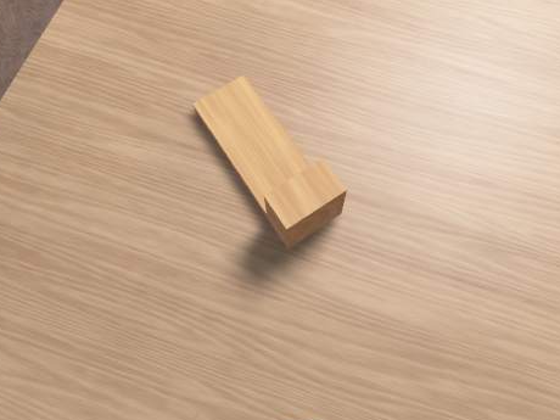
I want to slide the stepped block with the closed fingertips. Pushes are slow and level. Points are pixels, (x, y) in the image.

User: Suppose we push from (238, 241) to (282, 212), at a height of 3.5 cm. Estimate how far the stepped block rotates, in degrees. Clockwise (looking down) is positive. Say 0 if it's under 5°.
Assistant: -8
